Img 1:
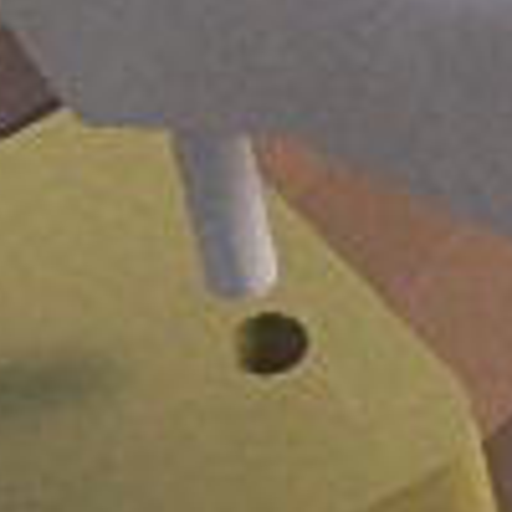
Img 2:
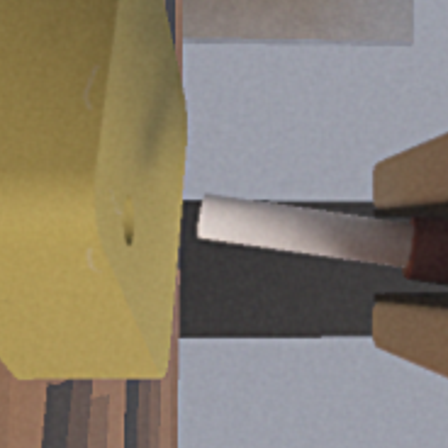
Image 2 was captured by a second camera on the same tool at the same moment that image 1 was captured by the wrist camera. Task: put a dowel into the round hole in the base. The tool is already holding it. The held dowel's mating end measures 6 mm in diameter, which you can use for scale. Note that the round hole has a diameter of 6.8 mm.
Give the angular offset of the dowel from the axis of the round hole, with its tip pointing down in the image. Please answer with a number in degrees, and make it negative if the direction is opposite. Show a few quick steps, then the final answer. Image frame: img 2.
Tip at (202, 215)
30 mm back along its center line: (423, 248)
If it were straight, that would be at (426, 215)
The difference has a component of 32.5 px down in the image
At about 7.37 px/mm, that's 32.5 / 7.37 = 4.4 mm
Its back end leans asin(4.4 / 30) = 8° that way, so its tip points up in the image
So: -8

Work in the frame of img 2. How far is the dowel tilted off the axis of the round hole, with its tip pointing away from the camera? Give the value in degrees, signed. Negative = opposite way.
-3
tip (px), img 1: (240, 275)
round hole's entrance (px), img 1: (267, 343)
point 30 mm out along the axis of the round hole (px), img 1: (190, 93)
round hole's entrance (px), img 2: (128, 220)
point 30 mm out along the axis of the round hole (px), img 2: (355, 221)
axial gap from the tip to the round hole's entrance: 9.6 mm
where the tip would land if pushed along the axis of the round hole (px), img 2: (128, 215)
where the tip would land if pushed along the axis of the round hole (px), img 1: (263, 350)

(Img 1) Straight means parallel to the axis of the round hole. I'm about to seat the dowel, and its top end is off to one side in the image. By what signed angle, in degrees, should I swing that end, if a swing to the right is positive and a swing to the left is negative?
-3°
